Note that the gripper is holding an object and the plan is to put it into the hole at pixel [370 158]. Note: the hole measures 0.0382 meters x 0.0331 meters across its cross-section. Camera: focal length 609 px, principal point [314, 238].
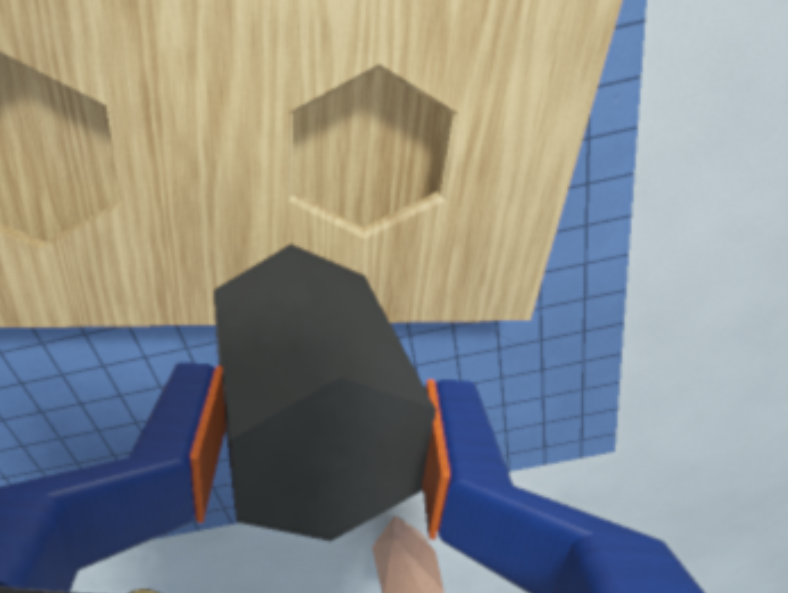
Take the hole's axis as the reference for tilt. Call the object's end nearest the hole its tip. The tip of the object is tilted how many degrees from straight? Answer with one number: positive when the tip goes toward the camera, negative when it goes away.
-3°
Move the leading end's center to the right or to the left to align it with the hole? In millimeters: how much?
right, 22.1 mm
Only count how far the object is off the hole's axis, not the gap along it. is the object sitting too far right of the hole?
no
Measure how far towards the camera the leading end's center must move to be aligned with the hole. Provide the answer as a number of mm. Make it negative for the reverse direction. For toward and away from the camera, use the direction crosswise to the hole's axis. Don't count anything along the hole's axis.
+29.2
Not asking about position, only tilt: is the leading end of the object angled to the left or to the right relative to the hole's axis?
left
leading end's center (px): [290, 318]
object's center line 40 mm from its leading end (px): [333, 460]
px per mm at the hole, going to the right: 4.7
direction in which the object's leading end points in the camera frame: [-0.21, -0.47, 0.86]
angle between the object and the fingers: 15 degrees
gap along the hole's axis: 13.4 mm
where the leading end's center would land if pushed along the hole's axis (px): [289, 282]
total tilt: 10 degrees
